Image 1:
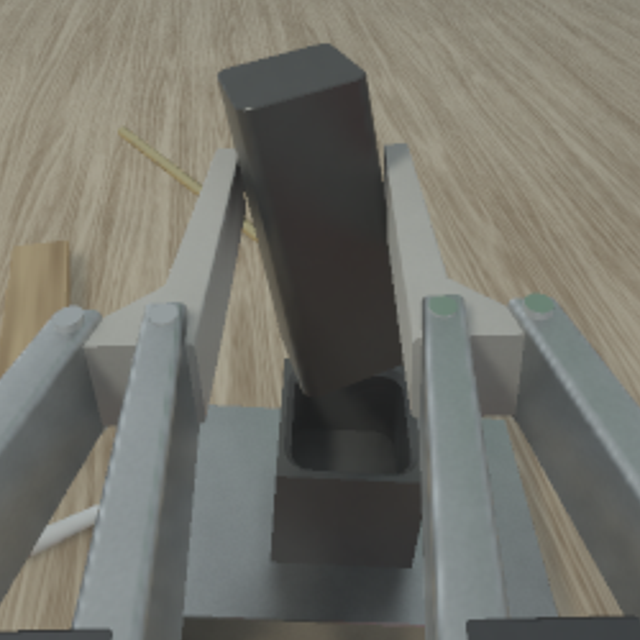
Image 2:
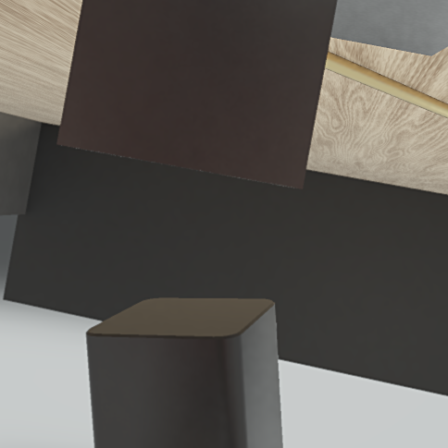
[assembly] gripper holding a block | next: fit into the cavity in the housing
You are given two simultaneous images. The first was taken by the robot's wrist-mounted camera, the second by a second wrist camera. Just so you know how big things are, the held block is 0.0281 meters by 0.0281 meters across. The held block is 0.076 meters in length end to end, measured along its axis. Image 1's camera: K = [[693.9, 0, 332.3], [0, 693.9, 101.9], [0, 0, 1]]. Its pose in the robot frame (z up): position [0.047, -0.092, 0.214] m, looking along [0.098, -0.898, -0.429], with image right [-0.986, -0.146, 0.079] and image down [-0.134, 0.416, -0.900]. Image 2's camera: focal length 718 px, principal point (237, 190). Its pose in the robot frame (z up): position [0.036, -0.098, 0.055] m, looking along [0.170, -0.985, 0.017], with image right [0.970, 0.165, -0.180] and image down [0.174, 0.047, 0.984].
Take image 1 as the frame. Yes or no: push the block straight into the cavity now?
No. Swing the block's rear end 14° to the right, pivoting on its tip. Twist it 18° clockwise, as seen from its rear end. Move the block 4.3 mm to the right. Then push it straight in.

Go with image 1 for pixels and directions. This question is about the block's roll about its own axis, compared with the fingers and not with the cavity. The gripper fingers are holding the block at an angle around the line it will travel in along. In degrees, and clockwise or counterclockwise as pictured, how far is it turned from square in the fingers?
18 degrees, counterclockwise

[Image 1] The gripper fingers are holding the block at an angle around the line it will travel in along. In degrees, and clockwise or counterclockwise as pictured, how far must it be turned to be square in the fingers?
18 degrees, clockwise
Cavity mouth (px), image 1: (350, 415)
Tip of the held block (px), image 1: (342, 344)
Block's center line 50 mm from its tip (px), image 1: (308, 177)
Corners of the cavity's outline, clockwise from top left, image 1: (295, 367), (402, 373), (414, 470), (290, 464)
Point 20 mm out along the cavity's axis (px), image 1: (357, 361)
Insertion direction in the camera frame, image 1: [-0.08, 0.90, 0.43]
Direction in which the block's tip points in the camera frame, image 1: [0.16, 0.91, 0.39]
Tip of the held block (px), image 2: (185, 314)
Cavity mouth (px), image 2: (187, 168)
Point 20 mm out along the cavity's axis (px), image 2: (167, 275)
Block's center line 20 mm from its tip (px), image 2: (192, 421)
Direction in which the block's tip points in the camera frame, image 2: [-0.06, -1.00, -0.06]
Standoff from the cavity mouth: 26.3 mm
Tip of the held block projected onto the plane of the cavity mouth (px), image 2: (211, 172)
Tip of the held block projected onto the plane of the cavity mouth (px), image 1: (334, 416)

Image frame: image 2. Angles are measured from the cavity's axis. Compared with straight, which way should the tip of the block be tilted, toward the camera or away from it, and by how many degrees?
Away from the camera, 2°

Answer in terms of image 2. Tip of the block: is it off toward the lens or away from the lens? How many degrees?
Toward the lens, 2°

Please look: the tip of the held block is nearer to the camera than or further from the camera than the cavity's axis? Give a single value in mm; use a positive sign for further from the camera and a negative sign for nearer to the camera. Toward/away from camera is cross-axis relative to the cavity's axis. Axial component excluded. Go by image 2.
-0.8
